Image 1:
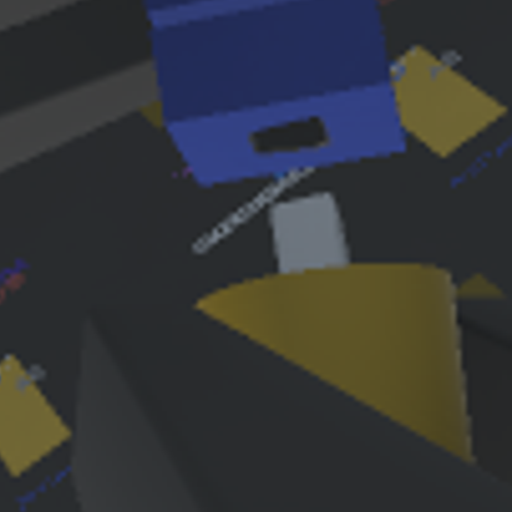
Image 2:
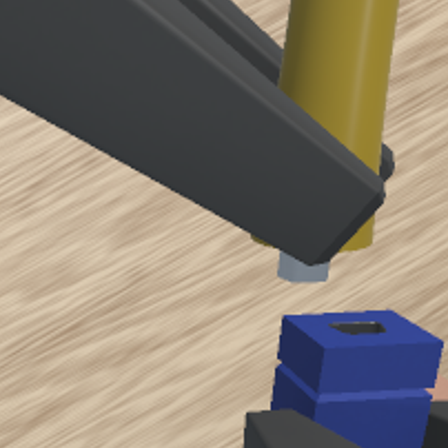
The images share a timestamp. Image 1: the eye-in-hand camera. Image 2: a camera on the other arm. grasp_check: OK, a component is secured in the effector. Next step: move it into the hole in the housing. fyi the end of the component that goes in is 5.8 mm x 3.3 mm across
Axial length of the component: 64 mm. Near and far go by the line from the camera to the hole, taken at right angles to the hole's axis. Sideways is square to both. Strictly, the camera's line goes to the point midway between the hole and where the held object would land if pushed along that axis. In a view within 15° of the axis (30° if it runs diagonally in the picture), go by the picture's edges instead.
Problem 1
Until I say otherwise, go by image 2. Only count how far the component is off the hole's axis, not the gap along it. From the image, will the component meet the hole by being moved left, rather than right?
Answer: No
